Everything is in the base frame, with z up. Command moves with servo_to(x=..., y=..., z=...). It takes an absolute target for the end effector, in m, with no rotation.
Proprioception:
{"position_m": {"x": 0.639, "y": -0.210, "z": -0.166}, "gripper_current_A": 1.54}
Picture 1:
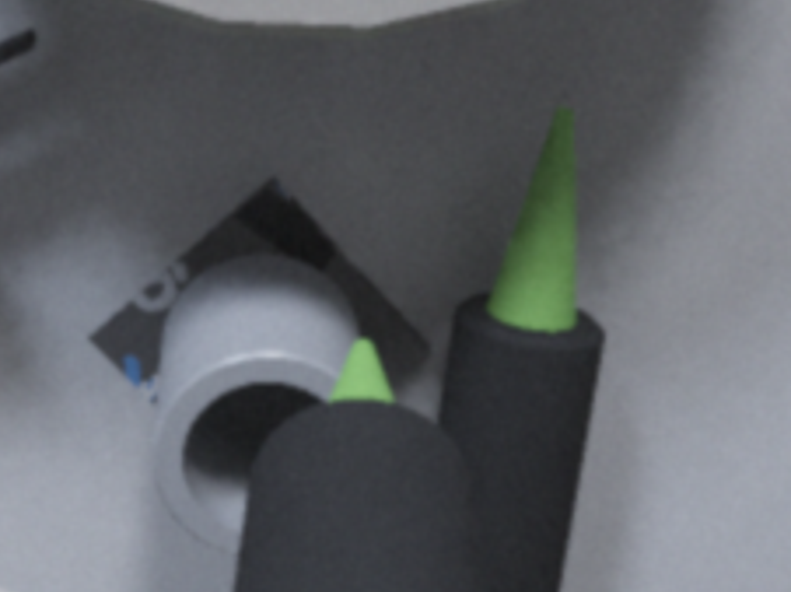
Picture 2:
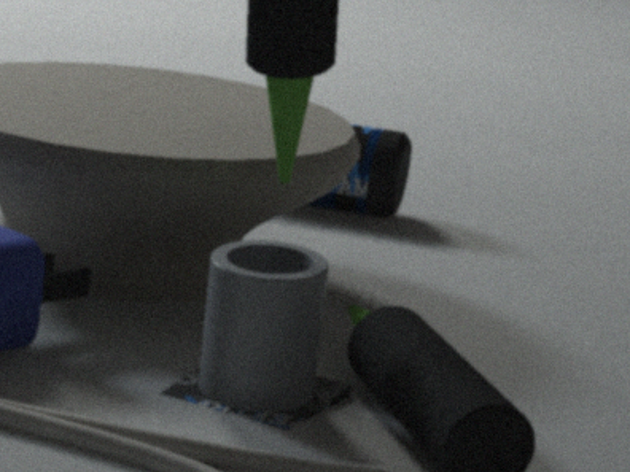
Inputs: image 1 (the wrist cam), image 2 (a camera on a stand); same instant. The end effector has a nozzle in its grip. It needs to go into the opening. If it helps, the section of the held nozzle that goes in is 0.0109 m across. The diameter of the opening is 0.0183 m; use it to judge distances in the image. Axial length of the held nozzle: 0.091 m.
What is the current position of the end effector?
{"x": 0.639, "y": -0.210, "z": -0.166}
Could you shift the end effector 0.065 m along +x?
servo_to(x=0.704, y=-0.210, z=-0.166)
